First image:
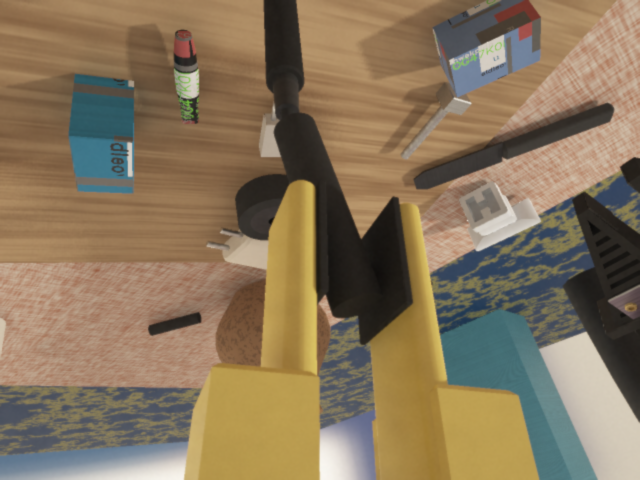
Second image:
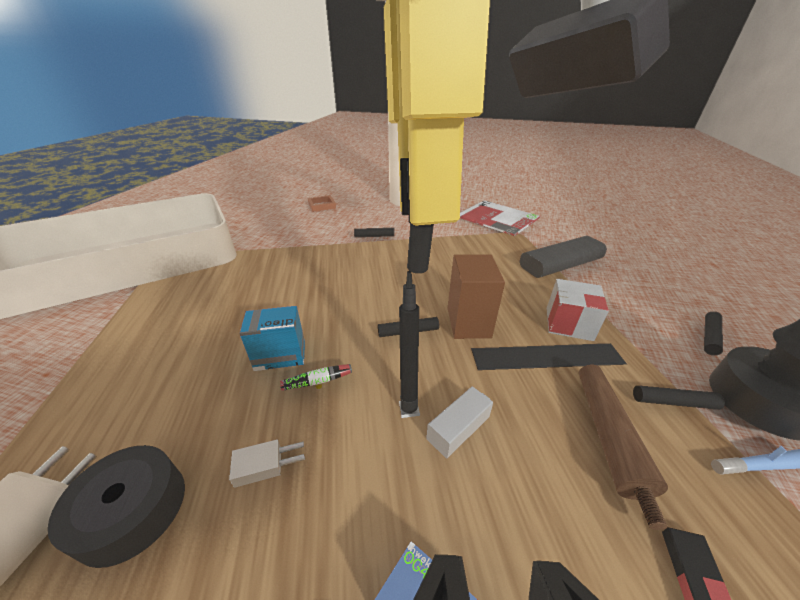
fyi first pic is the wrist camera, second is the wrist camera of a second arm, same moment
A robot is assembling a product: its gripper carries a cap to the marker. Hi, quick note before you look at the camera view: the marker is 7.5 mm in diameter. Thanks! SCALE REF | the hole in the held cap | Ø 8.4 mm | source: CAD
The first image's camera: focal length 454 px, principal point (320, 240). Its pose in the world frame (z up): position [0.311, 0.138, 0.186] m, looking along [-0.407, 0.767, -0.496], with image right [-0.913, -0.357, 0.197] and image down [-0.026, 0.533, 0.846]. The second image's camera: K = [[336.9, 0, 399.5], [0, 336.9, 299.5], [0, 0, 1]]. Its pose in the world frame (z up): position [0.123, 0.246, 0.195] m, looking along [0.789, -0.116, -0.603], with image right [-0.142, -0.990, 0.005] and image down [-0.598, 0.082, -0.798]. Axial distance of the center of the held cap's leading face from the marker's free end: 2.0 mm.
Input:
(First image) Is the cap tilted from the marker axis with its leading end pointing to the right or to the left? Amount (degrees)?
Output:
Left, 11 degrees
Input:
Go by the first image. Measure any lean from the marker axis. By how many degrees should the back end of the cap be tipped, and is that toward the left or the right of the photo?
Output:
11°, toward the left.
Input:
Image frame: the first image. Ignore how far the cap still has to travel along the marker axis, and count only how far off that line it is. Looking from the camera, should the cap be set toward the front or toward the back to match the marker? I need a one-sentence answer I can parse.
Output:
It should be set toward the back.
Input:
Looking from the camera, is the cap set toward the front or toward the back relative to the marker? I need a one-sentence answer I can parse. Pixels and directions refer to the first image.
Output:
It is set toward the front.
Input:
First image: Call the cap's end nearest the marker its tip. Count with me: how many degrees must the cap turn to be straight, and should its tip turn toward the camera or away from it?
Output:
2 degrees, away from the camera.
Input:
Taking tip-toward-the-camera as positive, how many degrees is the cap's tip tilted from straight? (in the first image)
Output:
2 degrees
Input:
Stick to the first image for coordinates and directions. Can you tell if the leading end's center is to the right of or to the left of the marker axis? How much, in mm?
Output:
Right, 2 mm
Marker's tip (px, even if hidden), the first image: (288, 135)
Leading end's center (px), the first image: (294, 128)
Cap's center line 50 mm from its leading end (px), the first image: (356, 302)
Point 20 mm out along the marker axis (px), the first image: (292, 193)
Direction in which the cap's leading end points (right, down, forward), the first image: [-0.28, -0.83, 0.49]
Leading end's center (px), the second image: (417, 267)
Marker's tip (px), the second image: (409, 271)
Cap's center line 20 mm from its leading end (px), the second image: (421, 233)
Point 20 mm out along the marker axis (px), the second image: (409, 234)
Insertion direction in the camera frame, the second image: [0.01, 0.86, 0.50]
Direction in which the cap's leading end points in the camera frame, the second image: [-0.05, 0.75, 0.66]
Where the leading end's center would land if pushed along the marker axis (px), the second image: (417, 271)
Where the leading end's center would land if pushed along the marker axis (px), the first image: (294, 123)
